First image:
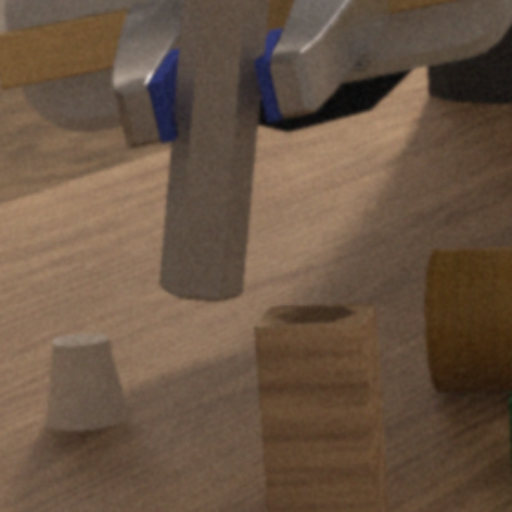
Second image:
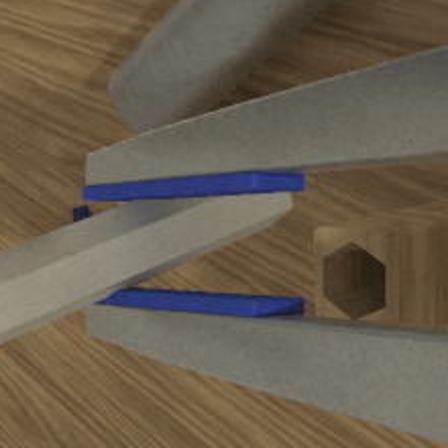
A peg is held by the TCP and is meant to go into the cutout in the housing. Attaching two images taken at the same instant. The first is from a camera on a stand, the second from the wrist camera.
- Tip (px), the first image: (200, 294)
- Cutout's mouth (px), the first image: (315, 314)
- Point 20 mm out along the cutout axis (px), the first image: (308, 202)
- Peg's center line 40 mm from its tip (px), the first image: (220, 62)
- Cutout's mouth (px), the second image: (353, 281)
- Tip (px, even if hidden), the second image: (265, 189)
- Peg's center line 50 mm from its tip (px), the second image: (60, 272)
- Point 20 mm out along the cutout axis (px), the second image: (275, 300)
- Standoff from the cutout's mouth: 7.1 mm
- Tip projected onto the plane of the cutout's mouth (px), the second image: (292, 184)
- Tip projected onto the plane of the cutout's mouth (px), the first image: (203, 335)
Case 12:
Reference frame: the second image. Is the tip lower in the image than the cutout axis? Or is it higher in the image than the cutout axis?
Higher
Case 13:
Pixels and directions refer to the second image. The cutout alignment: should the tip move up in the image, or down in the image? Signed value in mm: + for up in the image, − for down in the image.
-20.0
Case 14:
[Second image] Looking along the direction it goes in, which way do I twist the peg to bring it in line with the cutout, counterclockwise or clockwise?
Twist it 6° clockwise.
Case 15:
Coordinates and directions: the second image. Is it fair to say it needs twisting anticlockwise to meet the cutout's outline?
No
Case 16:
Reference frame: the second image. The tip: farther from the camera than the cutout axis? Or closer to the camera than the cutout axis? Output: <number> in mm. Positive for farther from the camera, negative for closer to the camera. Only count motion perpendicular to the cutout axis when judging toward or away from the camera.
+8.0
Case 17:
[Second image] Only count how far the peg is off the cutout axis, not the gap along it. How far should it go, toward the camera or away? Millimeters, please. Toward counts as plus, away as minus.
+8.0 mm
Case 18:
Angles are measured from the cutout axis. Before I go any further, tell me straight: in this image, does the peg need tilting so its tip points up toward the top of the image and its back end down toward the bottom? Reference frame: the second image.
No
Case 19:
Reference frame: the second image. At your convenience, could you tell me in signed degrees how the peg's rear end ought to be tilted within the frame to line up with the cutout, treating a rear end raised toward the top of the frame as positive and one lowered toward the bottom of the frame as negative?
+9°
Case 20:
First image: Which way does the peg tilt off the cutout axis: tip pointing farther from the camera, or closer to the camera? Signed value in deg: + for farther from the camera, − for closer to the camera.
0
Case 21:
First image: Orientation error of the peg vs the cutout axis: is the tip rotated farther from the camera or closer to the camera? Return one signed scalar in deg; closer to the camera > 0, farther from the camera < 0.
0
